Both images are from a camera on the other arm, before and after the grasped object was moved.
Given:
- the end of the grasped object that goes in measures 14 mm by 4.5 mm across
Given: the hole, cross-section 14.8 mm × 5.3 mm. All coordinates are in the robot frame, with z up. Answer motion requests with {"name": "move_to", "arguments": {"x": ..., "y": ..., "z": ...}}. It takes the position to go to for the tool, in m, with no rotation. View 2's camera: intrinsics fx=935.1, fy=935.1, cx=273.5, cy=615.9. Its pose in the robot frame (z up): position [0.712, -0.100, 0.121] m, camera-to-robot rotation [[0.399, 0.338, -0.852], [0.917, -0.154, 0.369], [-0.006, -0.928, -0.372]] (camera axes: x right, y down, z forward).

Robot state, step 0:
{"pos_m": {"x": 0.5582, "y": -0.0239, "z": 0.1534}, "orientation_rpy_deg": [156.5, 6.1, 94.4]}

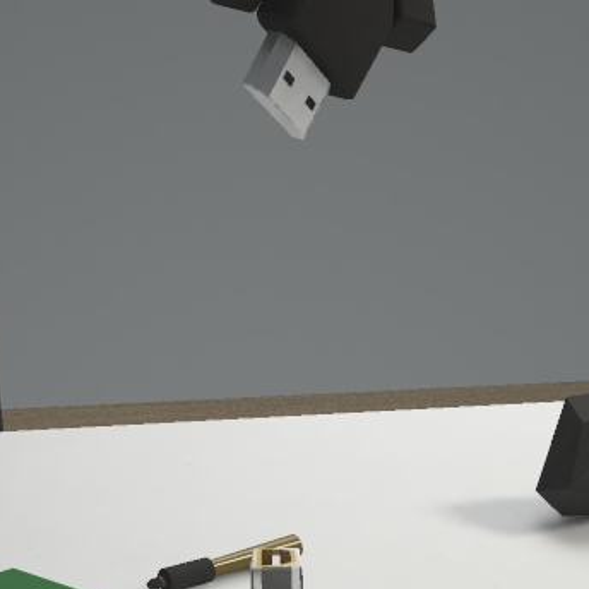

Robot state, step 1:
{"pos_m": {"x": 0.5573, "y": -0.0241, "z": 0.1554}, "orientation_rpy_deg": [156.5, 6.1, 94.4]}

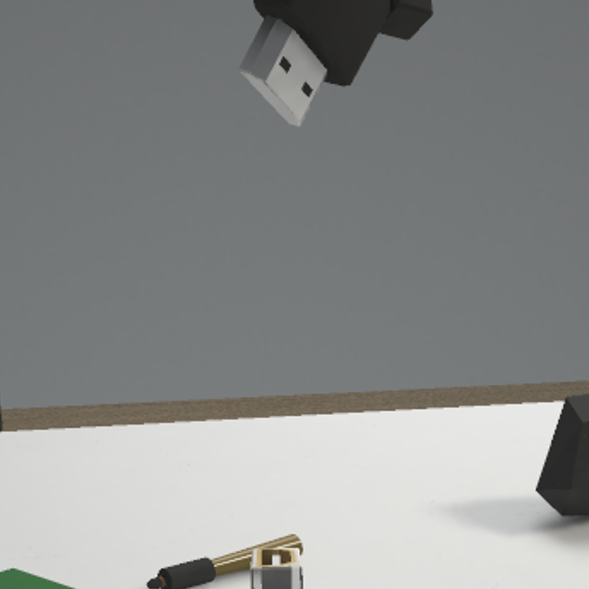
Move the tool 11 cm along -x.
{"name": "move_to", "arguments": {"x": 0.4473, "y": -0.0241, "z": 0.1554}}
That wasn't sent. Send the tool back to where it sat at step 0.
{"name": "move_to", "arguments": {"x": 0.5582, "y": -0.0239, "z": 0.1534}}
